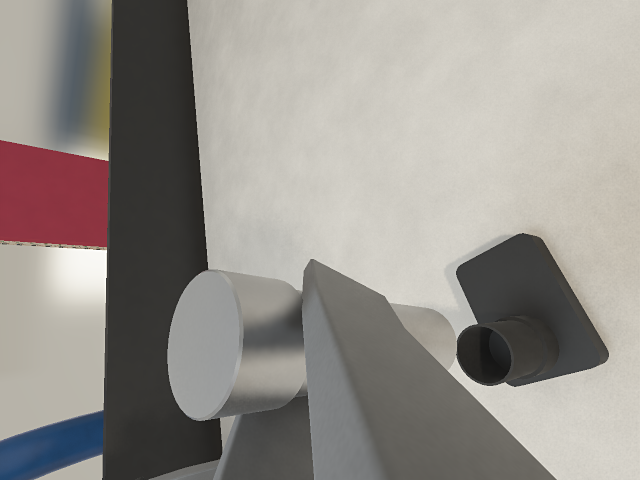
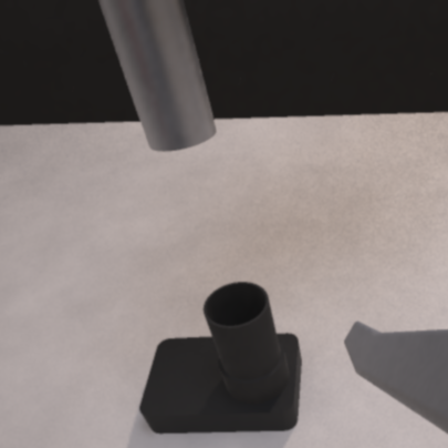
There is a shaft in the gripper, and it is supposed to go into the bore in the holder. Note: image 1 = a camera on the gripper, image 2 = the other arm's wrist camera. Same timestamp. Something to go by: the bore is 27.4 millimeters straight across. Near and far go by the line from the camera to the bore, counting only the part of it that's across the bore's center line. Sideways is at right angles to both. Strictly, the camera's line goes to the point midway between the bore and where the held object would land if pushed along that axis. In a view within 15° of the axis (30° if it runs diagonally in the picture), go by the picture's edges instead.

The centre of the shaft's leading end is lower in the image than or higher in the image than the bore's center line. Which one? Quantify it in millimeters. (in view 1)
Higher, 9.1 mm
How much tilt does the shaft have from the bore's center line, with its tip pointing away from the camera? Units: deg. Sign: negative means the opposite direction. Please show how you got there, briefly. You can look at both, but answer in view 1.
Tip at (423, 342)
50 mm back along its center line: (331, 341)
If it were straight, that would be at (317, 358)
The difference has a component of 15.4 px toward the camera
At about 2.32 px/mm, that's 15.4 / 2.32 = 6.6 mm
Its back end leans asin(6.6 / 50) = 8° that way, so its tip points away from the camera
Answer: 8
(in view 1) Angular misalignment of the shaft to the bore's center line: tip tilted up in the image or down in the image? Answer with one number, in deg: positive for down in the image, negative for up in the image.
4
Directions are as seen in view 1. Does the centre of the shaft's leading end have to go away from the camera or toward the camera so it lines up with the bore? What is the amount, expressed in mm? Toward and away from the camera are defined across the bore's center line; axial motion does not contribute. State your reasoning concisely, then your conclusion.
View 1: tip at (423, 342), bore at (482, 354)
View 2: tip at (182, 137), bore at (235, 303)
Let g be the gap along the axis, d the offset away from view 1's camera, and s the offset downward in view 1
s ≈ -9.1 mm
In view 1 it looks 18.0 mm out along the axis: 0.48 g + 0.88 d + 0.04 s = 18.0
In view 2 it looks 62.1 mm out along the axis: 0.76 g - 0.59 d - 0.28 s = 62.1
Solving: g = 66.4 mm, d = -15.4 mm
Answer: Away, 15.4 mm
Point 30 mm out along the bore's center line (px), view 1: (449, 361)
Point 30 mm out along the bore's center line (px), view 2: (219, 248)
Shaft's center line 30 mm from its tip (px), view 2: (153, 40)
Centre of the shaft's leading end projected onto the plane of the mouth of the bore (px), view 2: (225, 280)
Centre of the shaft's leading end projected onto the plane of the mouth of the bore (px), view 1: (506, 329)
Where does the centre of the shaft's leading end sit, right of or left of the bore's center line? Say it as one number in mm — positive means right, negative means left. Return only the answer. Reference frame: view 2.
-1.5
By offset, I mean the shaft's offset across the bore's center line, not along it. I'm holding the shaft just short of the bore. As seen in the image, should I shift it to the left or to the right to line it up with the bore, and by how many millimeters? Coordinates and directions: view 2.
To the right, 1.5 mm
